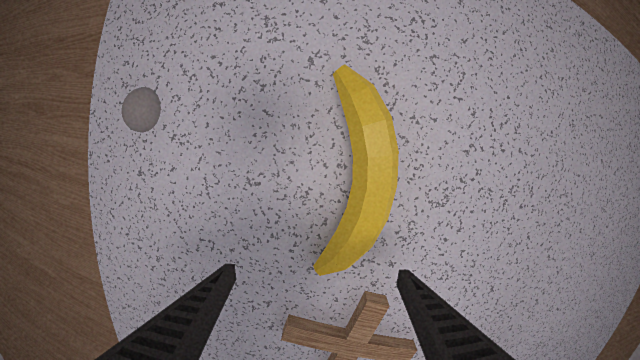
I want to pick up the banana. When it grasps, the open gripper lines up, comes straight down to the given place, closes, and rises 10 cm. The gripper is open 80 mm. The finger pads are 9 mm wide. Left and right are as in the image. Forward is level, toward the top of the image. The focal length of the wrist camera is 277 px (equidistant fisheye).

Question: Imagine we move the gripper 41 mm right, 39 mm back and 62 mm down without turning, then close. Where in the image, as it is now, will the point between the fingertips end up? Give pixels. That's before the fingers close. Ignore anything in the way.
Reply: (373, 276)

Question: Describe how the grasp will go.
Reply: A finger catches its edge, and pushes it aside.
